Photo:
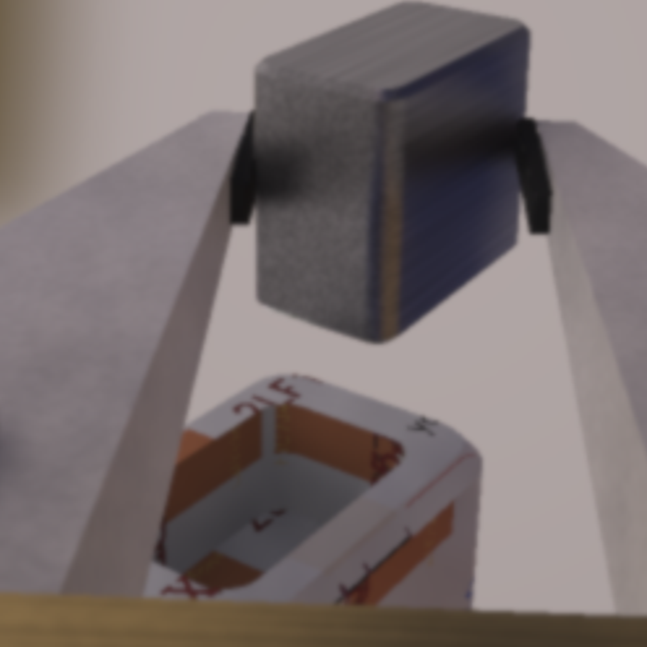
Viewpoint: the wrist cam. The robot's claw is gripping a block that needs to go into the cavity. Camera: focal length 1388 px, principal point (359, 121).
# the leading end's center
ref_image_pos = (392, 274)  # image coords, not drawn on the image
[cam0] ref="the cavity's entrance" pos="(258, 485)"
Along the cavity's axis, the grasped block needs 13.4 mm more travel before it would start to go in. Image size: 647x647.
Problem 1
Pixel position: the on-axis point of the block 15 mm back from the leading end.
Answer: (397, 124)
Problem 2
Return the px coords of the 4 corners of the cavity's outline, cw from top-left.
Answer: (78, 527), (278, 397), (419, 448), (233, 599)
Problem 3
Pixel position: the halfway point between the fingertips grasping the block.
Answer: (391, 132)
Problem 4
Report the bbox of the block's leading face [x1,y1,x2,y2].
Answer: [256, 213, 515, 348]
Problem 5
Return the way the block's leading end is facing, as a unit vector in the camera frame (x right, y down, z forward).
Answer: [-0.02, 0.94, 0.34]
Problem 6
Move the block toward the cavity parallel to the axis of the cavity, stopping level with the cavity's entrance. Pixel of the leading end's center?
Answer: (386, 402)
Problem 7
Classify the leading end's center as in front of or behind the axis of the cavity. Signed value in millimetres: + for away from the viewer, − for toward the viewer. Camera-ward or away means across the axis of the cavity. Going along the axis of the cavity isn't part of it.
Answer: 15.6
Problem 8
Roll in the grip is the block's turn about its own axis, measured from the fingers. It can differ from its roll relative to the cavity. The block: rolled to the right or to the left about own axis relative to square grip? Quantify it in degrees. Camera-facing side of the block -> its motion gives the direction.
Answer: left, 31 deg
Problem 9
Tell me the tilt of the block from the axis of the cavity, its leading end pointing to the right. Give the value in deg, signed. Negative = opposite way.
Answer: 1
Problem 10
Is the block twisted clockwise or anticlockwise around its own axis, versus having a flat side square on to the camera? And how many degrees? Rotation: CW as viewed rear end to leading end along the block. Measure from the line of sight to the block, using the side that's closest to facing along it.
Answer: clockwise, 31 deg
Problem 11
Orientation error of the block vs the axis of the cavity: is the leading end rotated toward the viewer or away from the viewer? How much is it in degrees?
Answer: away, 3 deg
